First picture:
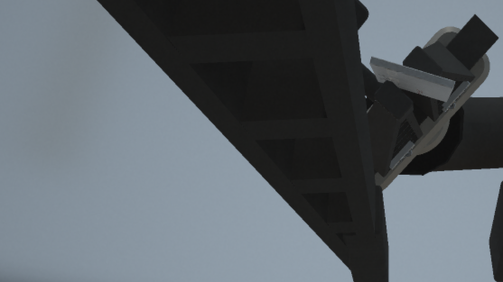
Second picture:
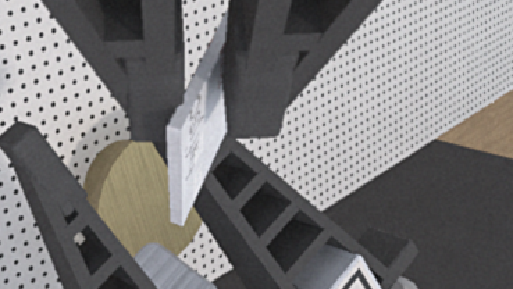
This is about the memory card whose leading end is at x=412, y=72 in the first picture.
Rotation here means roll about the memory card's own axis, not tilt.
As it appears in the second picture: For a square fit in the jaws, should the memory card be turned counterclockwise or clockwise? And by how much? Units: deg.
26° counterclockwise
